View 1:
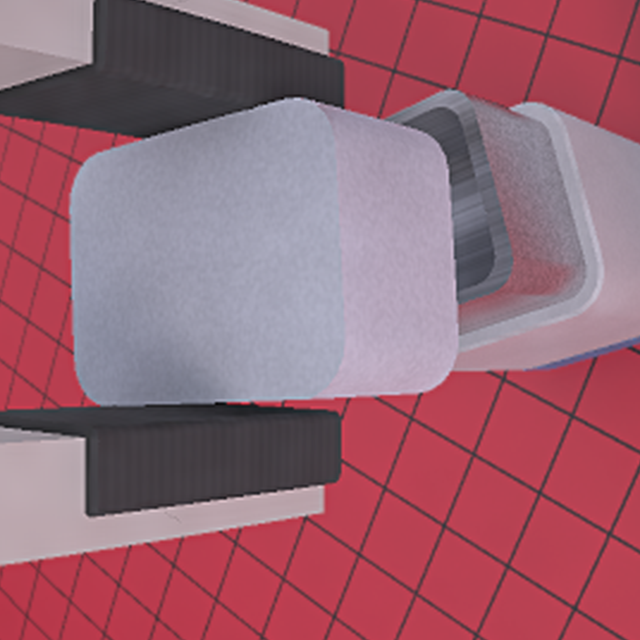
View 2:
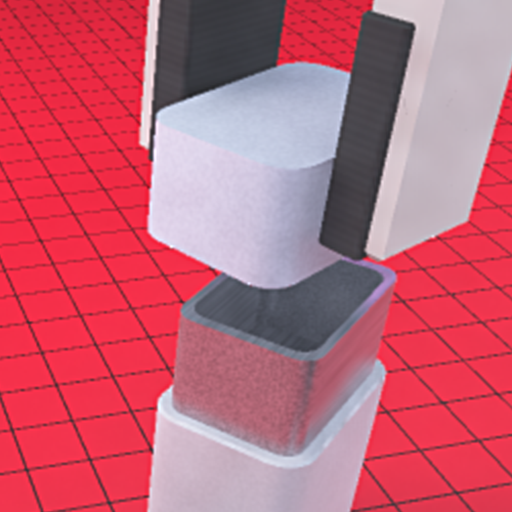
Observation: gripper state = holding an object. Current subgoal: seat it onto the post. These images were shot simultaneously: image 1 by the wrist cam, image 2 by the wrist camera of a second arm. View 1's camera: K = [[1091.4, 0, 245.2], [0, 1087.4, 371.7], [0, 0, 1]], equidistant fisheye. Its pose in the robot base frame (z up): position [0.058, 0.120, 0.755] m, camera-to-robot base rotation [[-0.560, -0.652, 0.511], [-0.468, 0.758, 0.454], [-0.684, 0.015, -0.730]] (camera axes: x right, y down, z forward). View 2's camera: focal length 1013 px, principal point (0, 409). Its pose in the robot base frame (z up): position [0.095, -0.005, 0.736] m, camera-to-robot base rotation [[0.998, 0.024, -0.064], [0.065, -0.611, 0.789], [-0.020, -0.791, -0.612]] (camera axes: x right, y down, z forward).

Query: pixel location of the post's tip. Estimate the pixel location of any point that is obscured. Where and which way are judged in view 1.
(372, 228)
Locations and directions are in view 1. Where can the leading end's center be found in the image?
(311, 273)
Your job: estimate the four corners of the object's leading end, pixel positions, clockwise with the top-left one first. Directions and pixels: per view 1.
(188, 179), (446, 121), (462, 391), (197, 401)
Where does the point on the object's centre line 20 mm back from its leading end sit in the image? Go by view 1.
(200, 264)
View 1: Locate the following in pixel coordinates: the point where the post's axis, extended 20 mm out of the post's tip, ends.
(275, 215)
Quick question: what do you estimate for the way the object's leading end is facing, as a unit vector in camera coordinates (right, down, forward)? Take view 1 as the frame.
[0.68, -0.02, 0.73]
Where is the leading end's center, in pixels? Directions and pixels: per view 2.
(278, 223)
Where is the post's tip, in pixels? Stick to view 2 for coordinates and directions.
(290, 292)
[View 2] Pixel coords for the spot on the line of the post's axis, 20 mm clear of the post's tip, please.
(308, 195)
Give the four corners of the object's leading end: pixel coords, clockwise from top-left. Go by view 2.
(133, 229), (283, 163), (421, 216), (272, 297)
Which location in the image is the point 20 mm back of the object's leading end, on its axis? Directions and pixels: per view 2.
(295, 120)
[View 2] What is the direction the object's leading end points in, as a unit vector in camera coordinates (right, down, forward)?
[0.02, 0.79, 0.61]
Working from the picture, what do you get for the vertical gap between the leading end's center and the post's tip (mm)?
11.3 mm
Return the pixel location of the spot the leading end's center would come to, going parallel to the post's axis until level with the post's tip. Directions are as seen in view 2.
(269, 275)
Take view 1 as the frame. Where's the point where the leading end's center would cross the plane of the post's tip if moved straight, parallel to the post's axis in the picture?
(363, 277)
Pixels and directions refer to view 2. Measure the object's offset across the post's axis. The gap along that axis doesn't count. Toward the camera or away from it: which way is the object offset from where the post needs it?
Away
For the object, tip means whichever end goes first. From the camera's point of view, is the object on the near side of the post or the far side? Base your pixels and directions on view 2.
The far side.
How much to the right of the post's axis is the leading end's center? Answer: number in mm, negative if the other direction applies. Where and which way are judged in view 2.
-4.4
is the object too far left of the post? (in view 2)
yes
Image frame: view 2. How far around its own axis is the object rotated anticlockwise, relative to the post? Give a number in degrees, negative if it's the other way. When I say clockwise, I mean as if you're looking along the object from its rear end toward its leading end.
-12
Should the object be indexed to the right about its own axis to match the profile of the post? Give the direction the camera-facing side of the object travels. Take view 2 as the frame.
yes
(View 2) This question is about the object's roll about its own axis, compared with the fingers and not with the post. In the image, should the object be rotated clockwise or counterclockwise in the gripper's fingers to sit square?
clockwise
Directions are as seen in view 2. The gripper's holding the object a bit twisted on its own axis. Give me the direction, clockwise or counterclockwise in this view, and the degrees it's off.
Counterclockwise, 4°
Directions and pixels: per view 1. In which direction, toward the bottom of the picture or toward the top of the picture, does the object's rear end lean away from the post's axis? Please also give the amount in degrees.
0 deg
